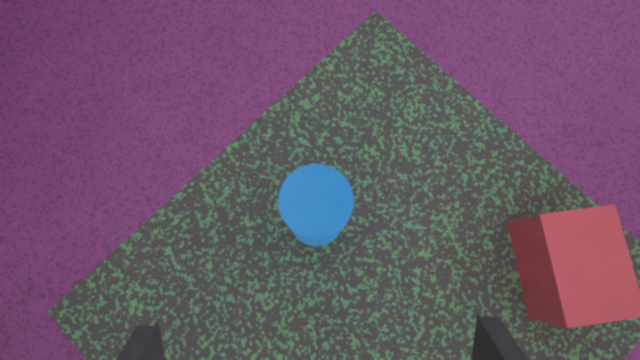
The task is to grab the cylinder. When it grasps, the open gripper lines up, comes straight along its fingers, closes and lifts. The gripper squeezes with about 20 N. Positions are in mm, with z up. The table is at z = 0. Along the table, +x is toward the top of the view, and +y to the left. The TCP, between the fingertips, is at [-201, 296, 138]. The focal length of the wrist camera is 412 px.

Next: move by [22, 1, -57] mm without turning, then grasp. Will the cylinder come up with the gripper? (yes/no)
no

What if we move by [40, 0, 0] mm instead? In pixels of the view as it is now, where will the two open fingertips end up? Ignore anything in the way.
[174, 185] and [462, 179]

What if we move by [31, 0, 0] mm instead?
[172, 221] and [465, 214]

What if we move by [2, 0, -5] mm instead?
[170, 334] and [466, 326]

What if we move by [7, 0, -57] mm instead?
[218, 298] and [418, 293]
